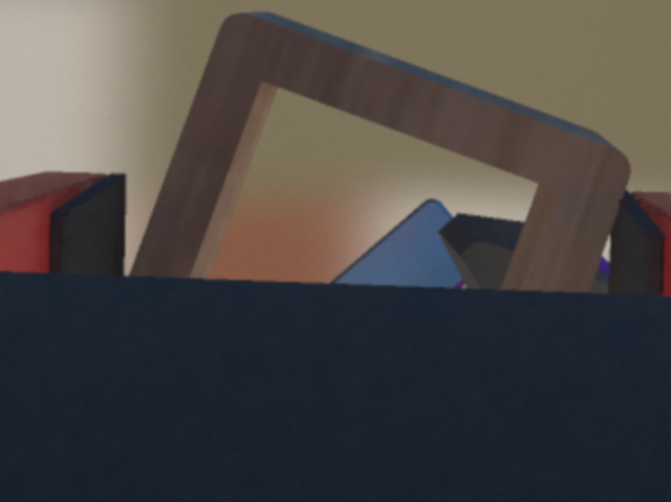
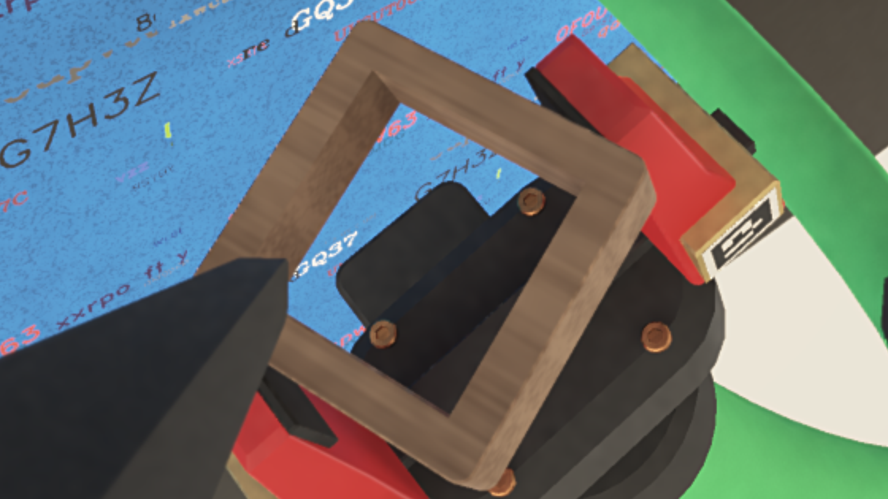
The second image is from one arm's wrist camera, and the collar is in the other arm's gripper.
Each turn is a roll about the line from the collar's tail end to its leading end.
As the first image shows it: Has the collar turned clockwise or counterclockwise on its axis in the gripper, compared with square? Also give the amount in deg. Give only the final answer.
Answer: 18.4° clockwise

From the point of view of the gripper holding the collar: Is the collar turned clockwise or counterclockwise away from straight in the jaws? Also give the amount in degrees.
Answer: 18.4° clockwise

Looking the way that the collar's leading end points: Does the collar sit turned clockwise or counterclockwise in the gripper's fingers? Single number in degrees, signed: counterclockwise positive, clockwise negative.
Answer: -18.4
